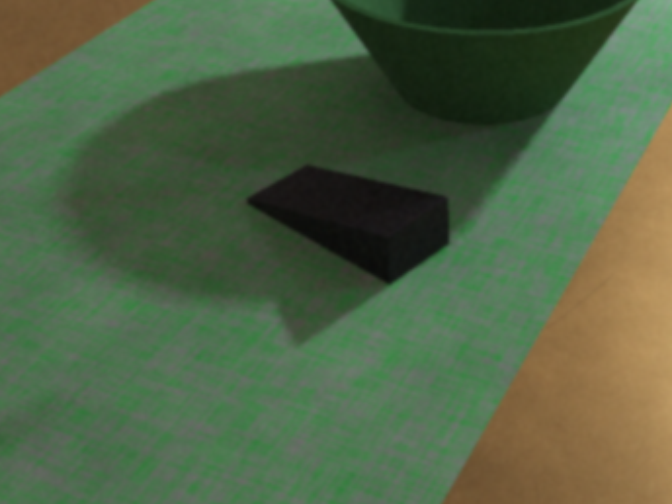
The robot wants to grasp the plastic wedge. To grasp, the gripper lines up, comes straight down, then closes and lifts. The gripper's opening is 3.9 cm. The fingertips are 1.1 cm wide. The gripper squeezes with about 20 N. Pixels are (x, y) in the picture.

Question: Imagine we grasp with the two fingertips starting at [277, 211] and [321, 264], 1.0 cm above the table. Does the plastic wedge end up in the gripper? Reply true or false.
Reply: false
